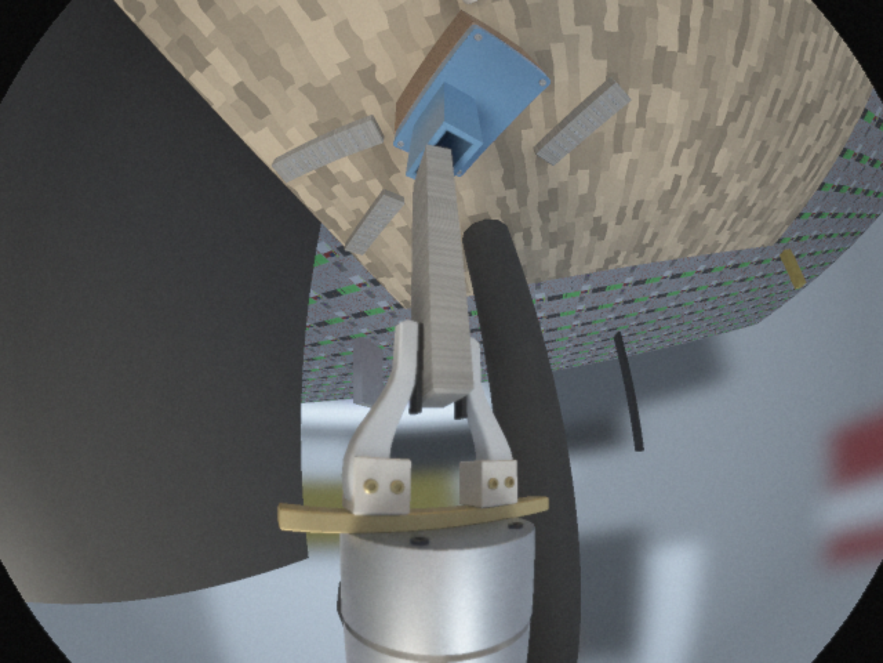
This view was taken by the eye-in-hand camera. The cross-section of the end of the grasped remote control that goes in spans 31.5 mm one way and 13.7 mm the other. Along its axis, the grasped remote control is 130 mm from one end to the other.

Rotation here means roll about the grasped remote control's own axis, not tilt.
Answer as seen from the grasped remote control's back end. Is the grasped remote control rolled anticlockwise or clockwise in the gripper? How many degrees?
Anticlockwise, 15°

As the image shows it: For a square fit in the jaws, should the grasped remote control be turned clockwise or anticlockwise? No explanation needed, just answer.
Clockwise

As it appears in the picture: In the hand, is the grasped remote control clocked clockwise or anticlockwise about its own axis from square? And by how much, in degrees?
Anticlockwise, 15°

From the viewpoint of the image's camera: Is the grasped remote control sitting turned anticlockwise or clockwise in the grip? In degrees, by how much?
Anticlockwise, 15°
